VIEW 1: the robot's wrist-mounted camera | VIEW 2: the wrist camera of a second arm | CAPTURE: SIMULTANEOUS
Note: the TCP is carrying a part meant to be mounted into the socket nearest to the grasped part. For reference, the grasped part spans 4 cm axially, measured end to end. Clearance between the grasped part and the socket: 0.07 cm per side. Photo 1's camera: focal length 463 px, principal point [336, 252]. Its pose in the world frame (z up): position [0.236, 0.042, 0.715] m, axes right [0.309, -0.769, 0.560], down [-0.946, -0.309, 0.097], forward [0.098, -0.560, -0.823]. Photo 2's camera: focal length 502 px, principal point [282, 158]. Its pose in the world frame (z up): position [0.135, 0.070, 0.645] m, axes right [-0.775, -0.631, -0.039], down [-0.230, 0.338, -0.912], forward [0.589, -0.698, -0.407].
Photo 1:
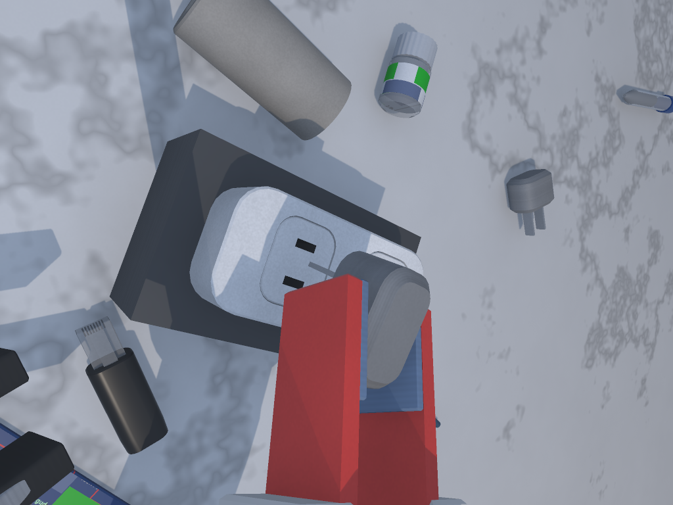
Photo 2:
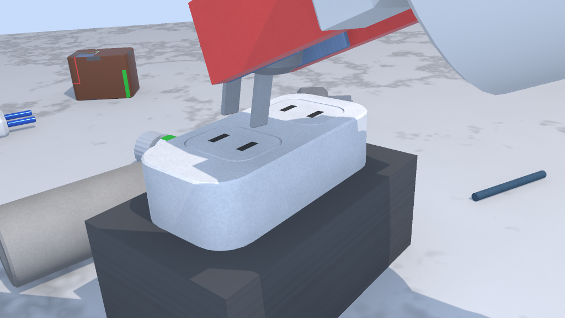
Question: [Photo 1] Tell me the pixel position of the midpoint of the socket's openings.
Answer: [299, 264]

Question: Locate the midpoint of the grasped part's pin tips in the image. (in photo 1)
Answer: [307, 285]

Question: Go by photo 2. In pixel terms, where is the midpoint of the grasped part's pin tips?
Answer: [243, 119]

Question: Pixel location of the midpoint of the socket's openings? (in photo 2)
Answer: [232, 141]

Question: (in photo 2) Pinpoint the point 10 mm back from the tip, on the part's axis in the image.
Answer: [246, 88]

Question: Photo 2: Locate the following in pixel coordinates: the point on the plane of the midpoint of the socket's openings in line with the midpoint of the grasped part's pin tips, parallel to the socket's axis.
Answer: [245, 145]

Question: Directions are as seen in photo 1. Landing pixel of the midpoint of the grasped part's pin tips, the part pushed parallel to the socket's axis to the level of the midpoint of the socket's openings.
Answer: [293, 281]

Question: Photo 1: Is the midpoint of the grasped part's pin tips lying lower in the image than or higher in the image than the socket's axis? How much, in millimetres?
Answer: lower, 5.8 mm

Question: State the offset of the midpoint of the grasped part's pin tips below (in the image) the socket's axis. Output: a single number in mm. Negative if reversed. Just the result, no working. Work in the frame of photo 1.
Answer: 5.8

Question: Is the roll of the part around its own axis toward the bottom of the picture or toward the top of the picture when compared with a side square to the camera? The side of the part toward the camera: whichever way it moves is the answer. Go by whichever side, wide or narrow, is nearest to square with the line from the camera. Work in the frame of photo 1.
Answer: down

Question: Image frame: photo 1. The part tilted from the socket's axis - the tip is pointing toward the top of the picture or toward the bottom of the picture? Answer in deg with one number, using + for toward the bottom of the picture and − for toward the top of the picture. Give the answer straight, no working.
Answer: -6.9

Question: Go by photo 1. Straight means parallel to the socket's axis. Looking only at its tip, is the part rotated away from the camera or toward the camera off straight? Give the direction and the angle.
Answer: Toward the camera, 5.8°
